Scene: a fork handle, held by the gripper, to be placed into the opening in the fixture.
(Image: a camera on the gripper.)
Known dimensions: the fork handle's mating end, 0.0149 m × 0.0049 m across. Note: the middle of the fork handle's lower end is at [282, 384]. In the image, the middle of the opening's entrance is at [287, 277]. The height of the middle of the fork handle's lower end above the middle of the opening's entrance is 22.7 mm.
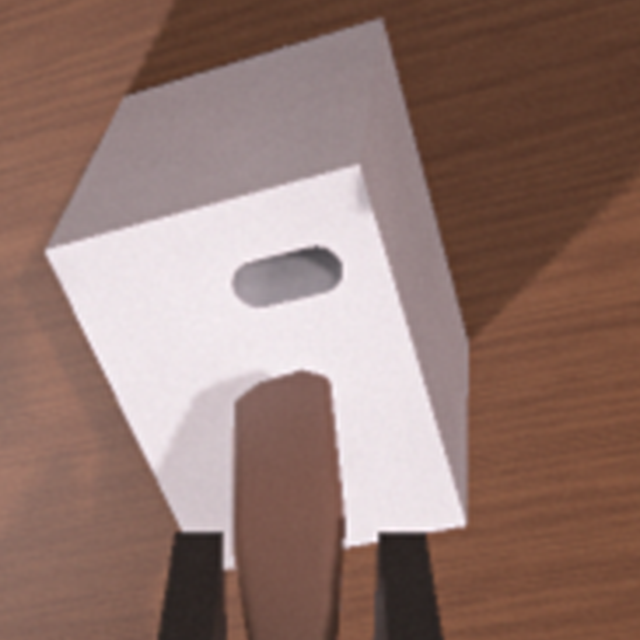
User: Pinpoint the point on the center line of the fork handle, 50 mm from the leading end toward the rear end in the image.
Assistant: [291, 598]
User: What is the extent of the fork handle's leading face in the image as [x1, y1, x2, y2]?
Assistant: [253, 369, 310, 398]
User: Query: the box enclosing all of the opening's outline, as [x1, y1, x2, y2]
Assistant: [232, 245, 343, 308]
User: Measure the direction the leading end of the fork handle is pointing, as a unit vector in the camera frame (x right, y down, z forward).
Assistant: [-0.03, -0.66, 0.75]
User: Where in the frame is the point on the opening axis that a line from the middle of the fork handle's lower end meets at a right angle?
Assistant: [270, 354]
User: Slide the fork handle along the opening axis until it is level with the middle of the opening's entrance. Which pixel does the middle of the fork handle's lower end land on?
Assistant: [297, 306]
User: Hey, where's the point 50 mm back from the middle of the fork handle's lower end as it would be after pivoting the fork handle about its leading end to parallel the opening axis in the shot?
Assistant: [235, 614]
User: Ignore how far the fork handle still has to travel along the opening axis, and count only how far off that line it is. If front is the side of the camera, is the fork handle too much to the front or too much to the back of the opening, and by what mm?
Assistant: Too much to the back, 5 mm.
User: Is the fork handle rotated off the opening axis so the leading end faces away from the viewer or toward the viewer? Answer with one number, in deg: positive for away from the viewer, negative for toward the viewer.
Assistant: 5
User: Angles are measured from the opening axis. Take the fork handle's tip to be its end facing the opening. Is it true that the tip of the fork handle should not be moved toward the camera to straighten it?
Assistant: No
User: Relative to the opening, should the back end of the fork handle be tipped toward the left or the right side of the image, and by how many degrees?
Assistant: Toward the left side, 7 degrees
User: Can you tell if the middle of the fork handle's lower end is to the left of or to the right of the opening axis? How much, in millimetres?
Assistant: Right, 3 mm
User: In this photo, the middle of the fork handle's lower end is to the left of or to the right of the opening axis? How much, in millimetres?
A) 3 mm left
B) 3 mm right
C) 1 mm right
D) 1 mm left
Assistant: B
